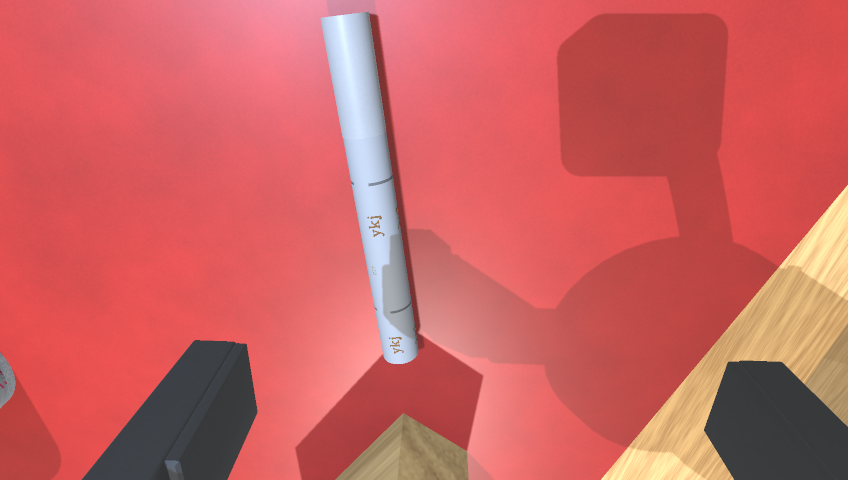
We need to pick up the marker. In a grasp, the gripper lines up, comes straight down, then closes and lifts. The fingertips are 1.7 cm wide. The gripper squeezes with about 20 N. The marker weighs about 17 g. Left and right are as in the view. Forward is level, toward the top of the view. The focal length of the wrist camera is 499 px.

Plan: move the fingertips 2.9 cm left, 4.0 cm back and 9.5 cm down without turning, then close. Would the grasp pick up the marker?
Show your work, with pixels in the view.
Open fingertips: (277, 294) and (497, 301)
Their height above the table: 2.1 cm
Way in: clear.
Between the pads: nothing. They close 0.5 cm short of it.
Answer: No.
